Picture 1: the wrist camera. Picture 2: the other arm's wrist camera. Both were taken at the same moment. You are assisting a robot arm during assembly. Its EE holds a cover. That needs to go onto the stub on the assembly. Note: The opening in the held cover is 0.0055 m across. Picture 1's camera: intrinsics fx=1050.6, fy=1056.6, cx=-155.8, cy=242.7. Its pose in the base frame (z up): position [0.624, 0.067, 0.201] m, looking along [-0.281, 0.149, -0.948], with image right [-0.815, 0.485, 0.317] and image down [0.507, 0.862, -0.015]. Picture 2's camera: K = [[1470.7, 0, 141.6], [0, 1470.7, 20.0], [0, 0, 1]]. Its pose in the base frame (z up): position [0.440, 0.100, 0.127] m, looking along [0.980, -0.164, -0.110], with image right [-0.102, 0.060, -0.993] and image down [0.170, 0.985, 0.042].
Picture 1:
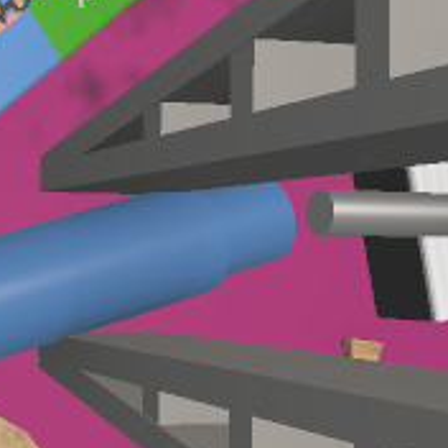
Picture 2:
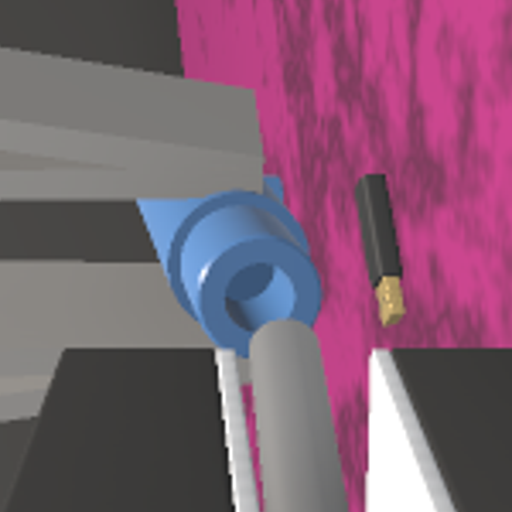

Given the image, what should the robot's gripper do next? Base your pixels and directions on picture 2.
Swing the cover's tail end 8° right and 14° toward the camera, pivoting on its leading end. Move the cover 1.3 mm right. Then slide it straight on.
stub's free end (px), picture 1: (319, 212)
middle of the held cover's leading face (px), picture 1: (264, 216)
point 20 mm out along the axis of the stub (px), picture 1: (154, 208)
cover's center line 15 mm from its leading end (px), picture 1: (149, 250)
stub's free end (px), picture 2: (284, 348)
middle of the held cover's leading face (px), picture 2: (259, 298)
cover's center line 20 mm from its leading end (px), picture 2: (220, 232)
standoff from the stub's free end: 7.6 mm
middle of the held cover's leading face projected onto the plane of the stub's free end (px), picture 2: (266, 355)
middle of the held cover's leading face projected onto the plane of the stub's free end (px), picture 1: (326, 217)
